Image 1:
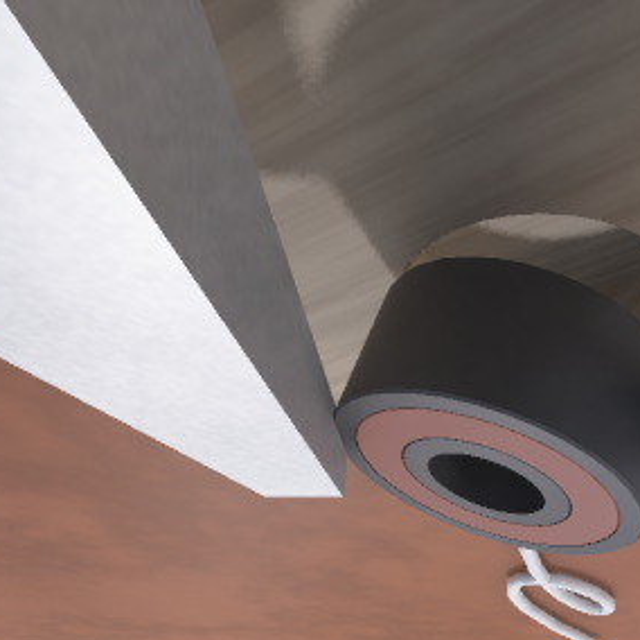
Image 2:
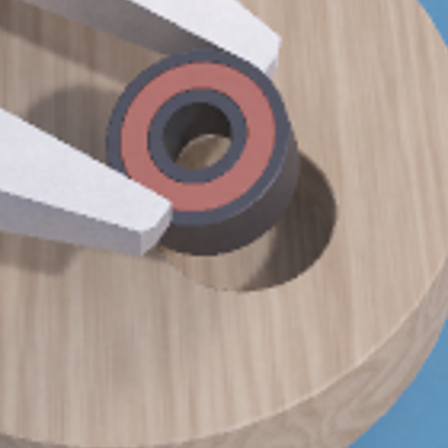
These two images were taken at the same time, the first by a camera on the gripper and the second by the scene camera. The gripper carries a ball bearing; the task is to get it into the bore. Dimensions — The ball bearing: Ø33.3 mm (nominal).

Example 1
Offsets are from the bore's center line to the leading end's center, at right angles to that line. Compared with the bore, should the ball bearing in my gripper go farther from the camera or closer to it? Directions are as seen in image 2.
It should go closer to the camera.

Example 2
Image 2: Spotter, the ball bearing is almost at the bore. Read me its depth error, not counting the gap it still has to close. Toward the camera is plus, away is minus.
-2 mm

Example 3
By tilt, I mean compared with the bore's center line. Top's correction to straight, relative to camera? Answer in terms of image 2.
14° away from the camera.

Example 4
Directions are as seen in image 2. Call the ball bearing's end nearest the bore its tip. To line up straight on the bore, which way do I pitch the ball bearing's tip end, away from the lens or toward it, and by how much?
Toward the lens, 14°

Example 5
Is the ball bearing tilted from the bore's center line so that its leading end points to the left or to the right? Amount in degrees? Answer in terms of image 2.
Right, 9°

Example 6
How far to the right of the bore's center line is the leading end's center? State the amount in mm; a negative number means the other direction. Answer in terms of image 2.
-6
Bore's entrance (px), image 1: (541, 316)
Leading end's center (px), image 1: (529, 366)
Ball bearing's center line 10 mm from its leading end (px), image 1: (500, 446)
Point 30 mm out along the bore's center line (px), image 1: (536, 559)
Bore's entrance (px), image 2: (242, 210)
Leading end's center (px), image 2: (209, 167)
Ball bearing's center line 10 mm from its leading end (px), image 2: (201, 145)
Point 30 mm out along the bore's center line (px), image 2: (243, 107)
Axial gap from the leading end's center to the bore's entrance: 10 mm
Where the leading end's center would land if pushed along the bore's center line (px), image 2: (209, 202)
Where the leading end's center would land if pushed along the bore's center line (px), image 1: (531, 284)

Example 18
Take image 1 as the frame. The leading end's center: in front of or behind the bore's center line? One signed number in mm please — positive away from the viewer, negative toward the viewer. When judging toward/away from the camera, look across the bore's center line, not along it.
-6

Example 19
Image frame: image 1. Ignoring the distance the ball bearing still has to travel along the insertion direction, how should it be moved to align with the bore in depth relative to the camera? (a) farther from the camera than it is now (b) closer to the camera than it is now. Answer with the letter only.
a
